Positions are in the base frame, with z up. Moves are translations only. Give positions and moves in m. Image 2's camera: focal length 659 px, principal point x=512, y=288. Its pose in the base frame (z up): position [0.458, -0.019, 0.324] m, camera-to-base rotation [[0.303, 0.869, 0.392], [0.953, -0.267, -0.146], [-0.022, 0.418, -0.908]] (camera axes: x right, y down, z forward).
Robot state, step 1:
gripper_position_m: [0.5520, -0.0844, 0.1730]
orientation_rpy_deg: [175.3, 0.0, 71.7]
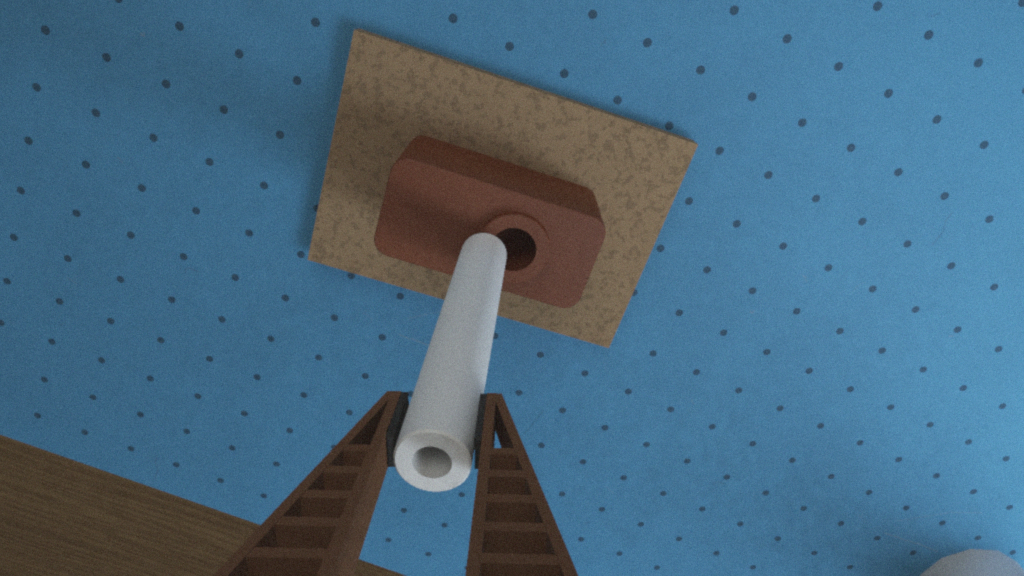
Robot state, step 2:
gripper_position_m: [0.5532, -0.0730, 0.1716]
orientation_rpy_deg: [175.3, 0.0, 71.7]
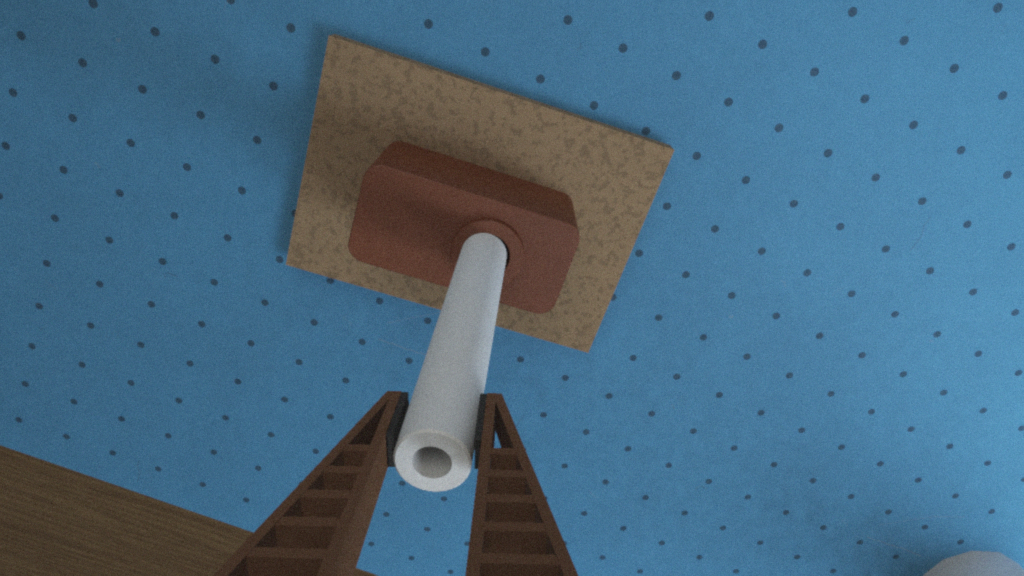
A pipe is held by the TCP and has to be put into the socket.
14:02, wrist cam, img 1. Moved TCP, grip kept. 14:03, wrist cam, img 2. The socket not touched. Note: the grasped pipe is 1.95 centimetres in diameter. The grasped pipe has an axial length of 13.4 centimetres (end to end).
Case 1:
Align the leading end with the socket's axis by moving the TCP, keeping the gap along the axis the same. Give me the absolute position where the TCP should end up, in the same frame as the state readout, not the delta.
[0.5544, -0.0721, 0.1716]
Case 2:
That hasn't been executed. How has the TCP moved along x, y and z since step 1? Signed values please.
[0.0012, 0.0114, -0.0014]
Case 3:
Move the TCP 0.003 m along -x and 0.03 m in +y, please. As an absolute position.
[0.5502, -0.0430, 0.1716]
